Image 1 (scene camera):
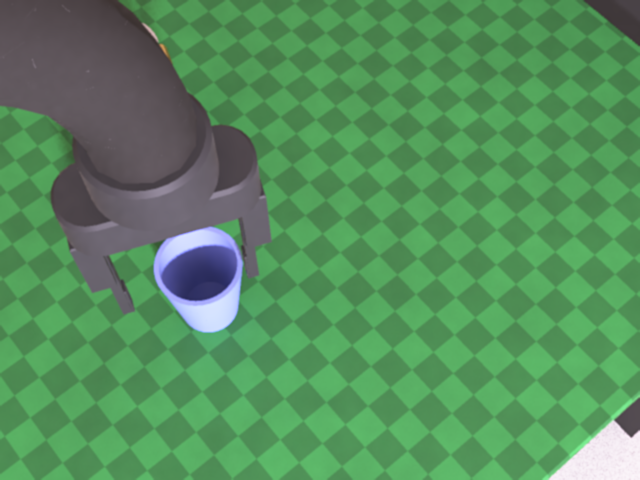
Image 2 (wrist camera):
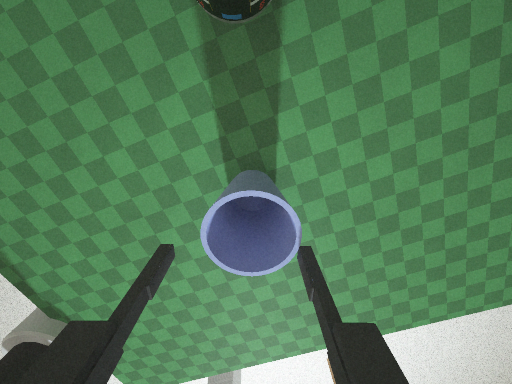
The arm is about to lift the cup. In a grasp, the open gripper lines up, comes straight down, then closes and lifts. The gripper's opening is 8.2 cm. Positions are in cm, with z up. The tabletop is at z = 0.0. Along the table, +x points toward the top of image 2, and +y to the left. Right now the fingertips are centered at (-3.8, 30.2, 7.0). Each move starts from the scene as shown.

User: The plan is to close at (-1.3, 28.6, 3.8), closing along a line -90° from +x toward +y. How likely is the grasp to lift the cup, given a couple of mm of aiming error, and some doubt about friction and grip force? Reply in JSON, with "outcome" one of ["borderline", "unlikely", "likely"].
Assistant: {"outcome": "likely"}

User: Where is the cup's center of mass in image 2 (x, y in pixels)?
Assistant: (251, 208)

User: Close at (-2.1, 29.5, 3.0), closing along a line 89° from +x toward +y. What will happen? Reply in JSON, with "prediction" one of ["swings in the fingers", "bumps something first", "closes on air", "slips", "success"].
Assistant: {"prediction": "success"}

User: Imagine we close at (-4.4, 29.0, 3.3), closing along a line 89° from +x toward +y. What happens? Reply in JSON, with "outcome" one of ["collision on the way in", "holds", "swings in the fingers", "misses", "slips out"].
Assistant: {"outcome": "holds"}

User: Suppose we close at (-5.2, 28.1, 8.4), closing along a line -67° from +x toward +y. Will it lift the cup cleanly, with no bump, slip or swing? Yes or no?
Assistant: No

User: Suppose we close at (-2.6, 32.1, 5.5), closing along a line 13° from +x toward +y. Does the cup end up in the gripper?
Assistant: No.

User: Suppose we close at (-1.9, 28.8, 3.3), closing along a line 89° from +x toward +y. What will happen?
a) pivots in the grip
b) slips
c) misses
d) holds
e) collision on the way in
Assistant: d

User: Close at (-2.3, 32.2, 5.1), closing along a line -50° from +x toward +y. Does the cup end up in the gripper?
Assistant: No

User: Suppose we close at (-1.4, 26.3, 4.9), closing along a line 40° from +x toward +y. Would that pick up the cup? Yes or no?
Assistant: No

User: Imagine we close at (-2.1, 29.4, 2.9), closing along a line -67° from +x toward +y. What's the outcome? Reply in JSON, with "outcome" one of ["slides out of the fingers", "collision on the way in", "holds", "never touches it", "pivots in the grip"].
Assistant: {"outcome": "holds"}

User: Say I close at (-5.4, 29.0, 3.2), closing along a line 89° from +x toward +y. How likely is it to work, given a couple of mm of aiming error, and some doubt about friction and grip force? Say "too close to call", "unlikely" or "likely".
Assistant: unlikely

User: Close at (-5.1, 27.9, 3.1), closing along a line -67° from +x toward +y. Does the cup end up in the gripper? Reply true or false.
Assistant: false

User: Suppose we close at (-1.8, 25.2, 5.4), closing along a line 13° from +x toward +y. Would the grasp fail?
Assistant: Yes
